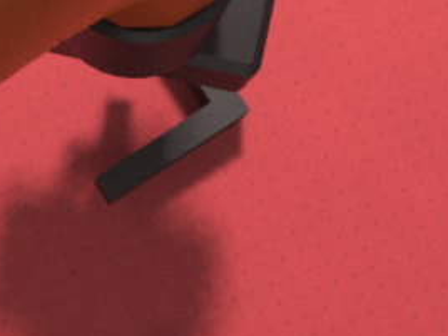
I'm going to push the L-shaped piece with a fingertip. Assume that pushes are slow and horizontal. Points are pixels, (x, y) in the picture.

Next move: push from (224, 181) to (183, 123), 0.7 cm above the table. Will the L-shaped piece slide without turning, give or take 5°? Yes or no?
Yes
